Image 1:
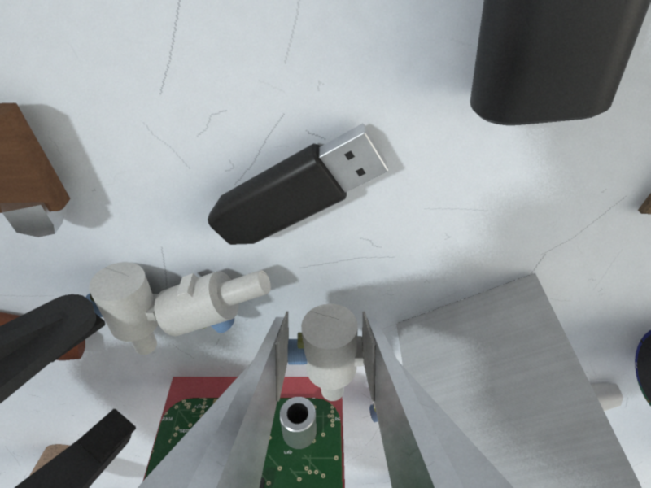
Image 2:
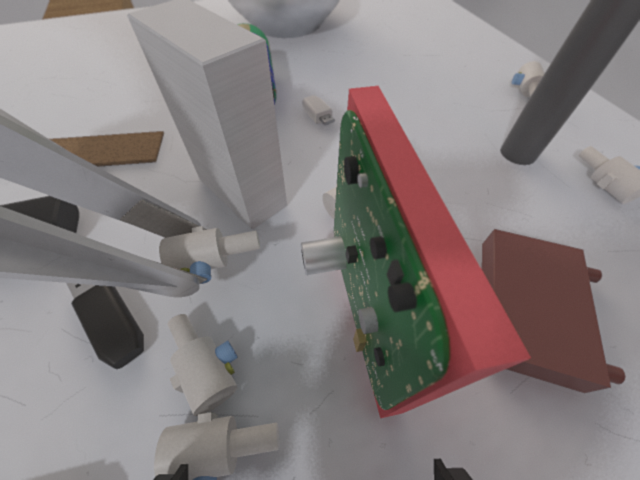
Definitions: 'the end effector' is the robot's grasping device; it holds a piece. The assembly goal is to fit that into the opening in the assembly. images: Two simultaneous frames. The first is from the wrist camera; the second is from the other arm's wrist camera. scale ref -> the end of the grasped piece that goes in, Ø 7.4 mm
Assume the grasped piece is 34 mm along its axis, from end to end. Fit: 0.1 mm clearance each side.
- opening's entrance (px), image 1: [297, 413]
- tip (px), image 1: [332, 390]
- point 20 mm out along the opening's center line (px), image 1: [294, 384]
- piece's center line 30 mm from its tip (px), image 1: [329, 334]
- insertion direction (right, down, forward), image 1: [0.00, 0.73, 0.68]
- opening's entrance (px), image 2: [303, 259]
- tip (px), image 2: [258, 239]
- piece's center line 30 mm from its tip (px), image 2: [179, 255]
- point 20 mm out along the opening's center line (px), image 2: [249, 267]
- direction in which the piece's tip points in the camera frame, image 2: [0.97, -0.20, 0.10]
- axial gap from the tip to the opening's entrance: 16 mm
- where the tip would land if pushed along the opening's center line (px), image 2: [298, 233]
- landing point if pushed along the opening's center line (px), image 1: [332, 412]

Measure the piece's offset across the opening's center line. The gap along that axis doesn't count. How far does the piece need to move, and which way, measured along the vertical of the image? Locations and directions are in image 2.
10 mm toward the bottom

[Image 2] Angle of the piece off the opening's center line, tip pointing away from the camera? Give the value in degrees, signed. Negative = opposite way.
0

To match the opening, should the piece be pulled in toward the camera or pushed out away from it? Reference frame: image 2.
Pulled in

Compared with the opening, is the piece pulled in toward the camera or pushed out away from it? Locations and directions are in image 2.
Pushed out

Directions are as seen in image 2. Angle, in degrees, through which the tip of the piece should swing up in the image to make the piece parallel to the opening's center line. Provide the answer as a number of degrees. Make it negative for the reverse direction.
-3

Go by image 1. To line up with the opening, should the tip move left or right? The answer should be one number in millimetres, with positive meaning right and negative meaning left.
-12
